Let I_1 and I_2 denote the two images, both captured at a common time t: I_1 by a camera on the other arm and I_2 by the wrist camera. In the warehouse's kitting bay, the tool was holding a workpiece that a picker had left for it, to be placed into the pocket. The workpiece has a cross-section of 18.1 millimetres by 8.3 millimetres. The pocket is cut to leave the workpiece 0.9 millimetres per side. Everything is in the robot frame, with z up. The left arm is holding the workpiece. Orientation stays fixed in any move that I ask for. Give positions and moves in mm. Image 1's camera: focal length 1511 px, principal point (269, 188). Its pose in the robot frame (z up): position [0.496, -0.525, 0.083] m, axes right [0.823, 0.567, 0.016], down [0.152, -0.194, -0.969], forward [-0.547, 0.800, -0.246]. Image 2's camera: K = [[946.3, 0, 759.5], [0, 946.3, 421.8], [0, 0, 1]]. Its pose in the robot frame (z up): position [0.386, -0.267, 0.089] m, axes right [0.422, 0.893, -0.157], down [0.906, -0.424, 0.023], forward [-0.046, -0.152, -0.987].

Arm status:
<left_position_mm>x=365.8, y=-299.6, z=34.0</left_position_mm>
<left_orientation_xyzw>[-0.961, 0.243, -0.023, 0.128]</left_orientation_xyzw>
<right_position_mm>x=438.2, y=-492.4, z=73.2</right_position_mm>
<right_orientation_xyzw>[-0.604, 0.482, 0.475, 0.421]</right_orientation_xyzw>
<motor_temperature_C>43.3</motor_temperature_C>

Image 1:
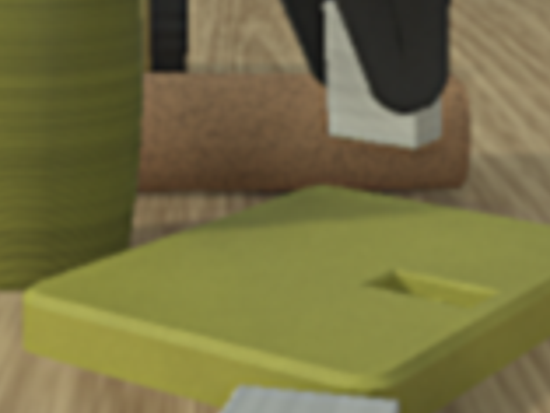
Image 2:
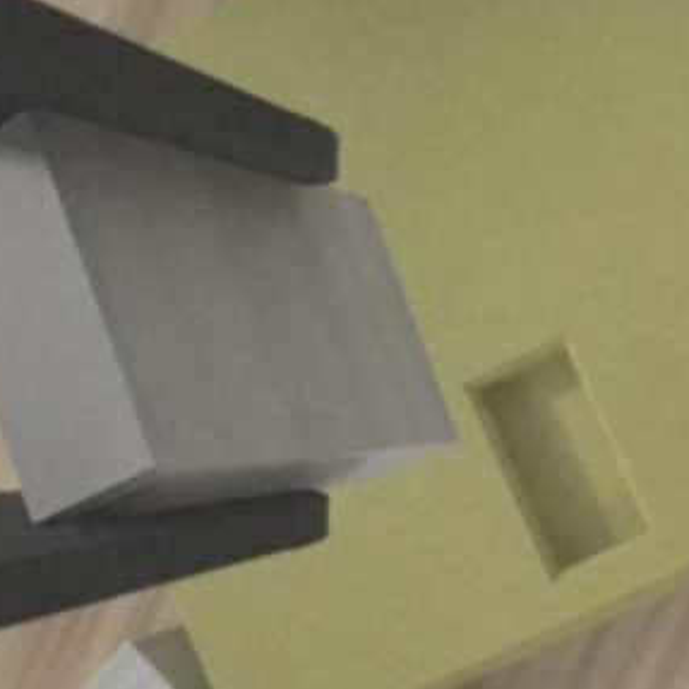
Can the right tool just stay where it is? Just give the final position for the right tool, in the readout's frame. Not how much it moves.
x=438.2, y=-492.4, z=73.2
